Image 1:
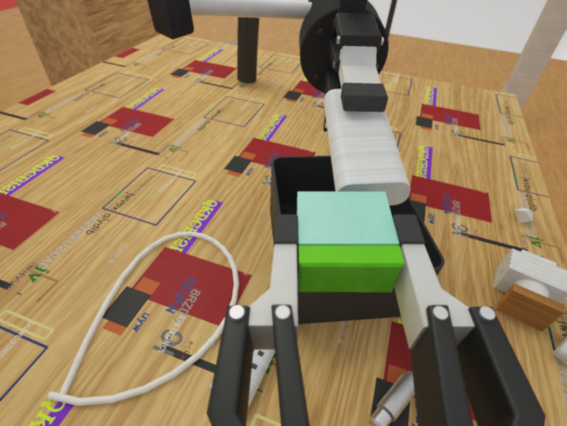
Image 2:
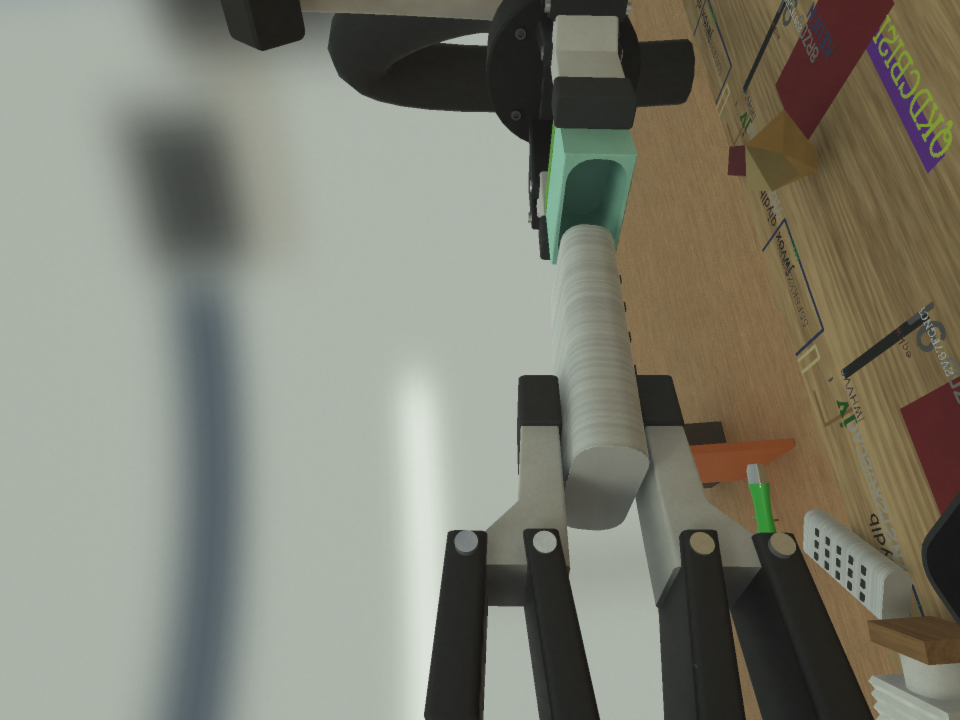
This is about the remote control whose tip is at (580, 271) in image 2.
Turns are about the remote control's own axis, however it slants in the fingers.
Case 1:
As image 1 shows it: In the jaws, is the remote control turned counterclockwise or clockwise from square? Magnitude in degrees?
5° counterclockwise
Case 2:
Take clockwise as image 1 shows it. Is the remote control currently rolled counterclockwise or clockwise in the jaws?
counterclockwise
